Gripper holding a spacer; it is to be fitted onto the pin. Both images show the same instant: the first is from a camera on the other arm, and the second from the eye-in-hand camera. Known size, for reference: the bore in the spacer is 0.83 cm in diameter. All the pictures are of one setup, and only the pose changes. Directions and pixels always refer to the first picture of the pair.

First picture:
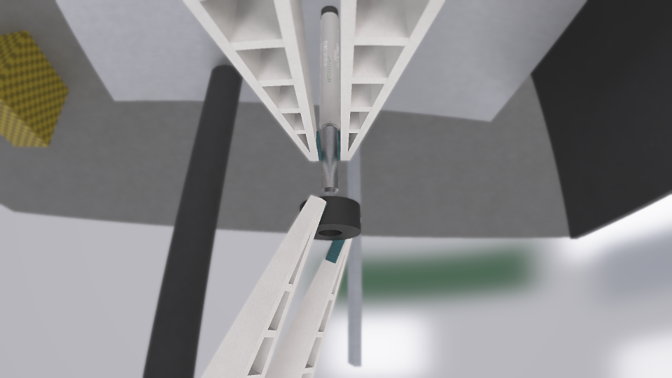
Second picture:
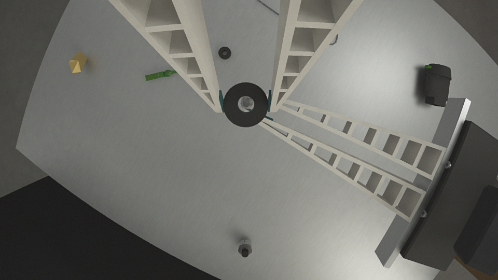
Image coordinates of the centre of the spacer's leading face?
[330, 206]
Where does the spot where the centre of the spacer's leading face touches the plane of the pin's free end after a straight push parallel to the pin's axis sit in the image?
[330, 193]

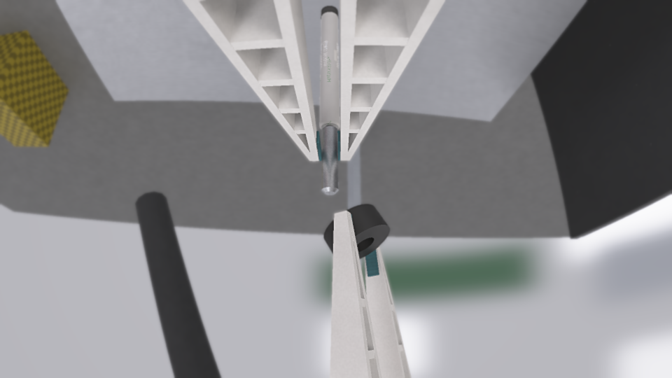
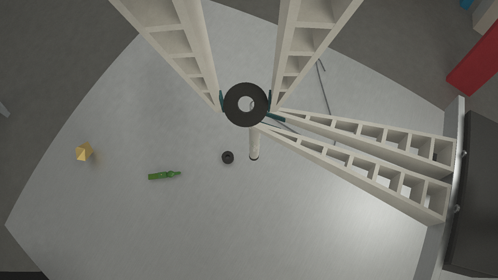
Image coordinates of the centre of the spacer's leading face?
[349, 223]
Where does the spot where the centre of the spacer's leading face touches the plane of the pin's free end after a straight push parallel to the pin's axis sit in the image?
[349, 195]

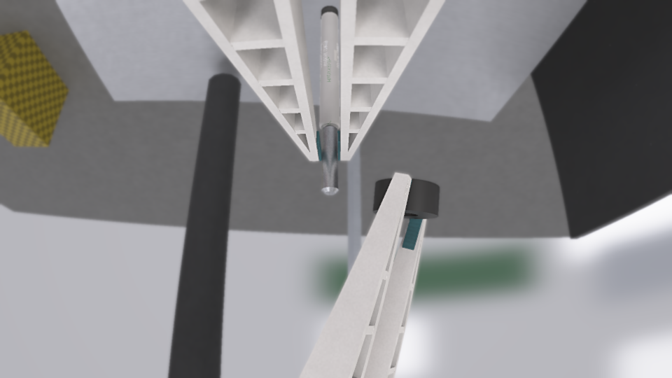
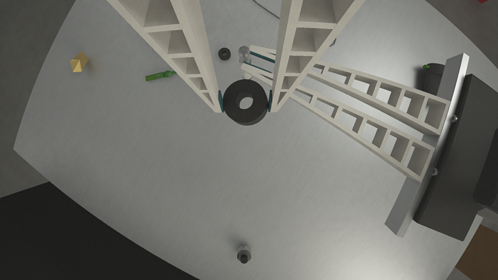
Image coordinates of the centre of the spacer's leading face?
[407, 185]
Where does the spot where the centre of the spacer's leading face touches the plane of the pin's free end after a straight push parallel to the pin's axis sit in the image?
[406, 177]

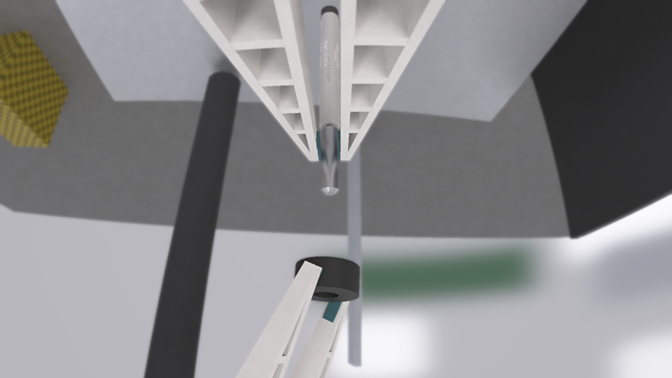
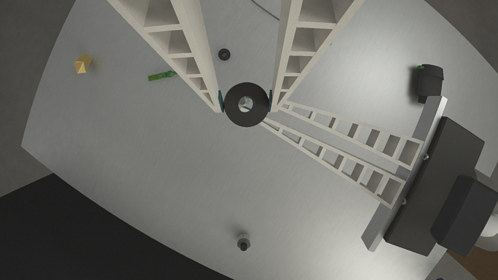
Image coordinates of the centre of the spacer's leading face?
[327, 266]
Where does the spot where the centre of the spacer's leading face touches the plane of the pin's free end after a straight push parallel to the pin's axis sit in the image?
[327, 191]
